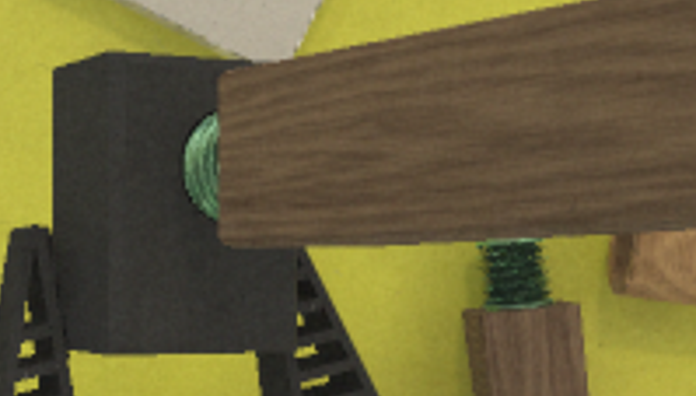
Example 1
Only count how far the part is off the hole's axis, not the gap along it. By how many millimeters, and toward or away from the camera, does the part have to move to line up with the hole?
4 mm away from the camera.
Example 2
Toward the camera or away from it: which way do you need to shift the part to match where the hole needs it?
Away
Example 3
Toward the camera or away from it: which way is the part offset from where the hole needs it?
Toward
